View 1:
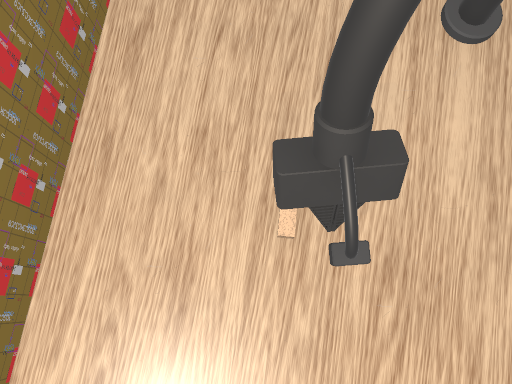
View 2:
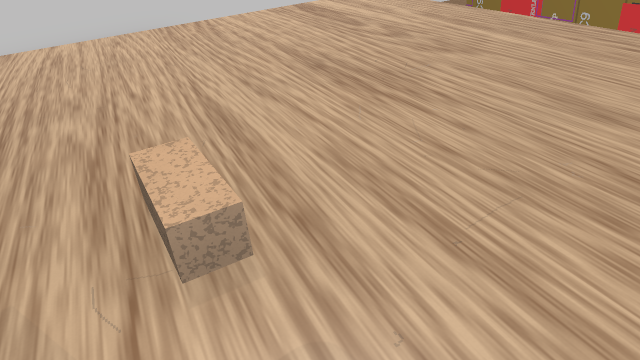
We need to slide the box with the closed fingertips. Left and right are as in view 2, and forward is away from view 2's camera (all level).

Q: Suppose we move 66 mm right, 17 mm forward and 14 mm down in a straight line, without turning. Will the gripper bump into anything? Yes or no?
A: No
